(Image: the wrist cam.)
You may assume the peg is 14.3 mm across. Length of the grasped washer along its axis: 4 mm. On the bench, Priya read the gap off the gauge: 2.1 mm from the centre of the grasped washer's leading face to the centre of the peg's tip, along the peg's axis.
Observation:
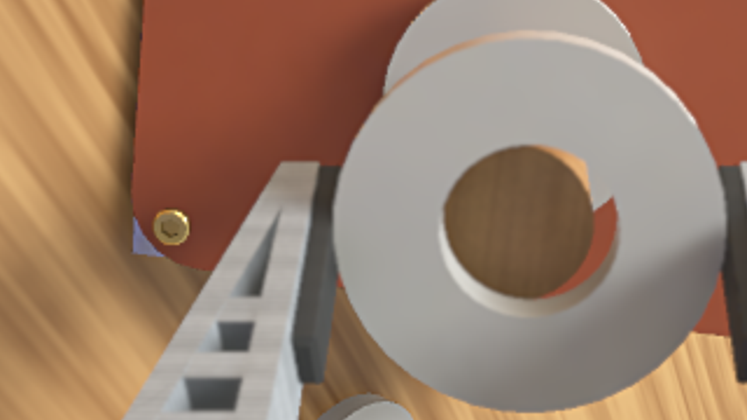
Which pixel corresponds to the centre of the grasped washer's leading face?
(529, 217)
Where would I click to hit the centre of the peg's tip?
(511, 223)
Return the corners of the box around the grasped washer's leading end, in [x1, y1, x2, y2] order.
[340, 30, 718, 392]
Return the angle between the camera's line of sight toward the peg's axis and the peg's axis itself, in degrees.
17.3°
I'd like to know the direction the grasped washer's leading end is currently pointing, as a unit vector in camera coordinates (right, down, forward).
[0.00, -0.24, 0.97]
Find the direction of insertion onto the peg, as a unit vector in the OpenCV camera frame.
[0.00, -0.24, 0.97]
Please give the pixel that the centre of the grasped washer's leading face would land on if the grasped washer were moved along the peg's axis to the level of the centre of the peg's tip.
(529, 210)
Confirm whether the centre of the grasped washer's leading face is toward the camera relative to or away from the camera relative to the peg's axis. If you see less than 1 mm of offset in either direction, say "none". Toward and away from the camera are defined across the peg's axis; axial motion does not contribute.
toward
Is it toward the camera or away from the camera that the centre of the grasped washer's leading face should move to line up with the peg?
away
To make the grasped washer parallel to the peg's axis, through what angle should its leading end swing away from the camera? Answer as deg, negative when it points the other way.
0.0
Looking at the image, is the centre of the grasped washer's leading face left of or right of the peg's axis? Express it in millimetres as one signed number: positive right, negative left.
1.6
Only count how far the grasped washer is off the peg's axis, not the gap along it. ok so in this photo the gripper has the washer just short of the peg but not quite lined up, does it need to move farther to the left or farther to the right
farther to the left
